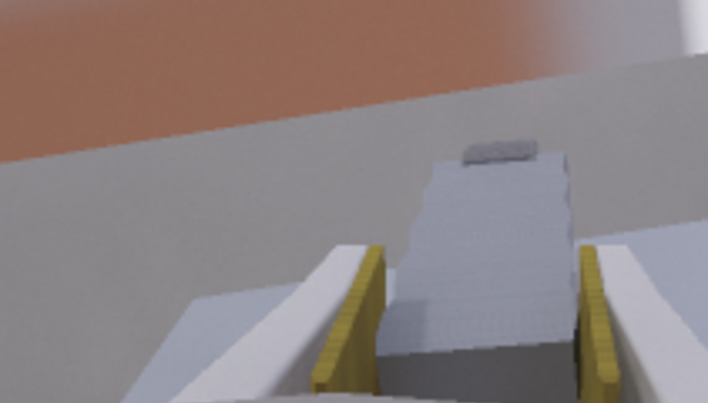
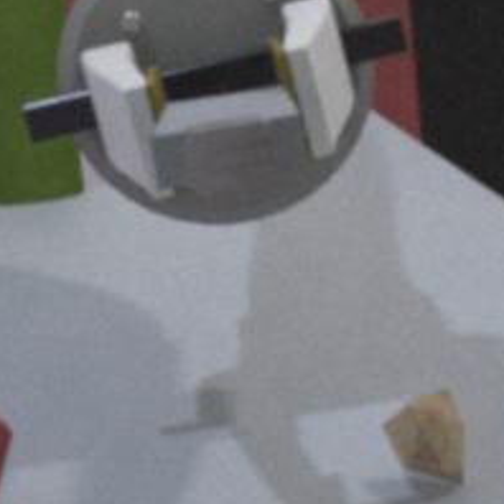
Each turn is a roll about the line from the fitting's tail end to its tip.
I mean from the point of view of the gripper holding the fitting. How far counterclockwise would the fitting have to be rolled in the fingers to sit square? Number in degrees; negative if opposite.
-5.3
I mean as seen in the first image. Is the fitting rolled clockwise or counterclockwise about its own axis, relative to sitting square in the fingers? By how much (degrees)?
5.3° counterclockwise
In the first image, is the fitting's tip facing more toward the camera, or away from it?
Away
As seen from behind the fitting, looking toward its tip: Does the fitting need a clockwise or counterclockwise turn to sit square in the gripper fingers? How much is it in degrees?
5.3° clockwise
